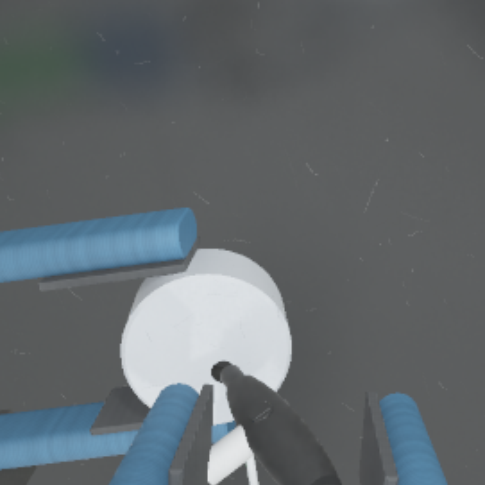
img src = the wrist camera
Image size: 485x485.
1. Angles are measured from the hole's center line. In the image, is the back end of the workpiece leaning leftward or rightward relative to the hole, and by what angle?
Rightward, 19°

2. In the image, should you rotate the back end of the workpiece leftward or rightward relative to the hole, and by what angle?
Leftward, 19°

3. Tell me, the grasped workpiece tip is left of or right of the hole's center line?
Right
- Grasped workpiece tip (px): [229, 374]
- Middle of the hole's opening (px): [223, 371]
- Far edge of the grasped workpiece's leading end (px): [229, 383]
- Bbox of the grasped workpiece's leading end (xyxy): [219, 364, 240, 383]
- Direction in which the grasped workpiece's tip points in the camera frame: [-0.51, -0.31, 0.80]
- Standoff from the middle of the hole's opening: 1.0 mm
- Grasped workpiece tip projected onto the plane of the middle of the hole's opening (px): [229, 371]
